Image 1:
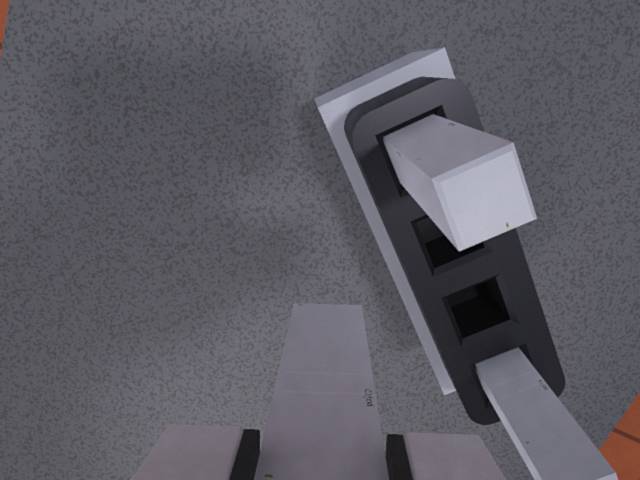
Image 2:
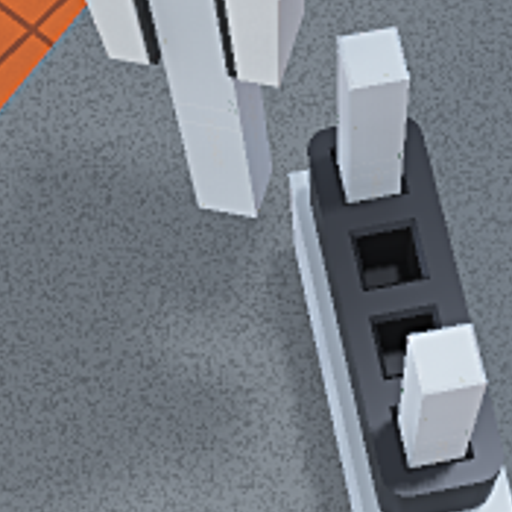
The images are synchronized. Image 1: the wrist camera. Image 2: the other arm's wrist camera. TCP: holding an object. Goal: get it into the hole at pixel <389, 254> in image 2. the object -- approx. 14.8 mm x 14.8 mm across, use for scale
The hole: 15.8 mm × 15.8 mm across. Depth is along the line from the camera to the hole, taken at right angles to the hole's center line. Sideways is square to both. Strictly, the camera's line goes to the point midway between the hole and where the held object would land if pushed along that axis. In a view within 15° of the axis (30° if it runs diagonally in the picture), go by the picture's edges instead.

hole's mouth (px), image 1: (452, 236)
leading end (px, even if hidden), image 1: (327, 333)
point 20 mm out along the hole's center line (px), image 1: (476, 263)
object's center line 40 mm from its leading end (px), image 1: (323, 450)
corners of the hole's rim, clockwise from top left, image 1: (417, 224), (469, 201), (486, 249), (436, 270)
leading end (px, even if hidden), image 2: (236, 190)
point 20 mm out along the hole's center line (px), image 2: (392, 216)
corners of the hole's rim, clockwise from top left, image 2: (355, 234), (410, 223), (423, 274), (367, 285)
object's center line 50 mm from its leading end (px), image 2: (206, 35)
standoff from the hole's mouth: 35.5 mm
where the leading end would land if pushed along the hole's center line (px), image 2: (247, 259)
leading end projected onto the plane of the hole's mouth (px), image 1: (321, 271)

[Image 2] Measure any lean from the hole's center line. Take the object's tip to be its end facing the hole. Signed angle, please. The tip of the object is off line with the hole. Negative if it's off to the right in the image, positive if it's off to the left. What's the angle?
-2°

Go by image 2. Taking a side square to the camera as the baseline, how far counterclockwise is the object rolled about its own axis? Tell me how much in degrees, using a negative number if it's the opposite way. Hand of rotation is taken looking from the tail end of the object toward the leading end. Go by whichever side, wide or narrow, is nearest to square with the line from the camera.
-25

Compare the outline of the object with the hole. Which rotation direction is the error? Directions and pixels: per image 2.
Clockwise

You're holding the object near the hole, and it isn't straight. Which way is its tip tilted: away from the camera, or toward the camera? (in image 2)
toward

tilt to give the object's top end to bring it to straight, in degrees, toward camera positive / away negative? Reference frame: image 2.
+7°

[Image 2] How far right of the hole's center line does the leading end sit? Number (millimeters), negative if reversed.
-39.3
